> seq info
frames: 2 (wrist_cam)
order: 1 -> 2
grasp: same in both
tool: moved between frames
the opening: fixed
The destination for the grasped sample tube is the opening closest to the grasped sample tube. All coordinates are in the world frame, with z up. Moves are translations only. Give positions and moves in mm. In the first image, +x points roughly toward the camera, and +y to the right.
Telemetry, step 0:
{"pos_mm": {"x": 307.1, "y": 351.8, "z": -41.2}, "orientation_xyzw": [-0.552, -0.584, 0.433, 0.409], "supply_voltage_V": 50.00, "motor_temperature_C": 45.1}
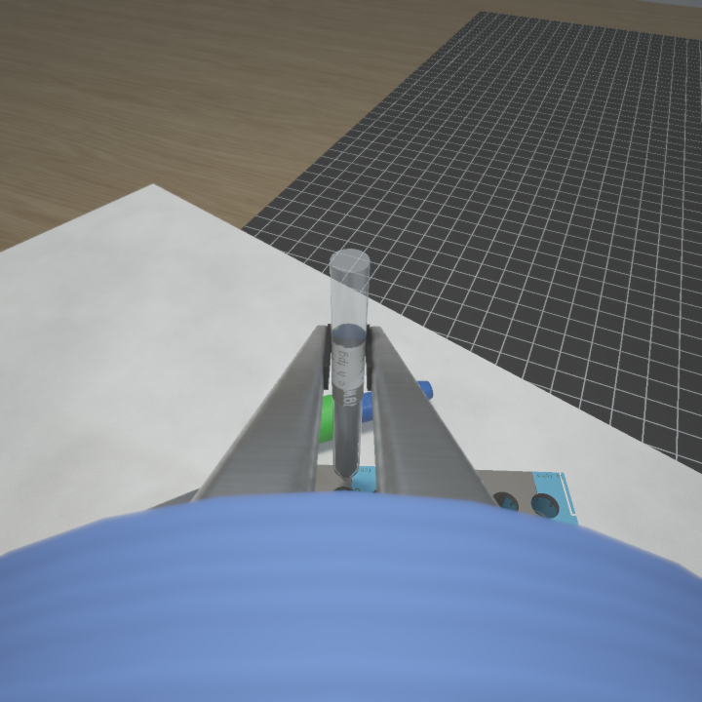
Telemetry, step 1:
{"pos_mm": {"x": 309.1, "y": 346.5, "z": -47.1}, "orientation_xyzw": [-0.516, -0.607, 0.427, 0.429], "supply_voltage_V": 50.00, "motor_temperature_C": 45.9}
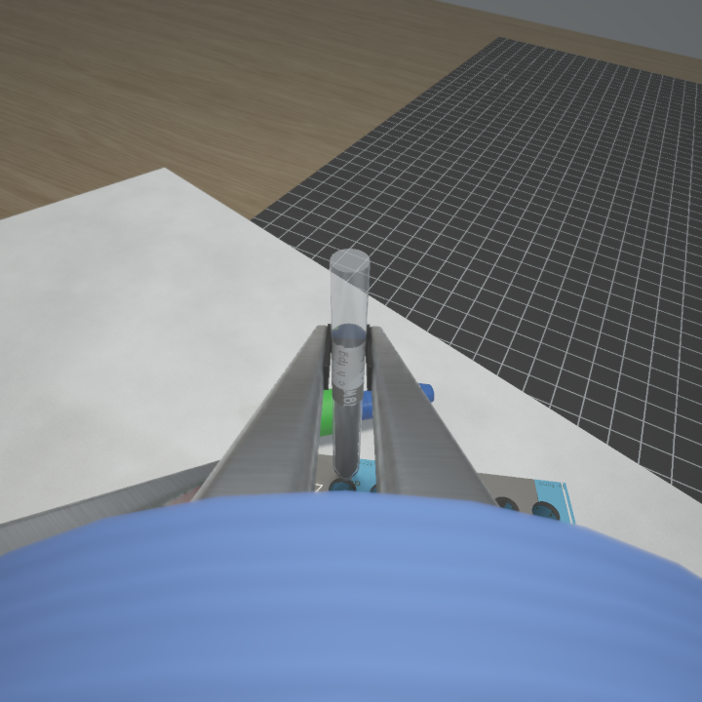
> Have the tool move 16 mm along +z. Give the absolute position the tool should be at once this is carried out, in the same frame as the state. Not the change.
{"x": 309.1, "y": 346.5, "z": -31.1}
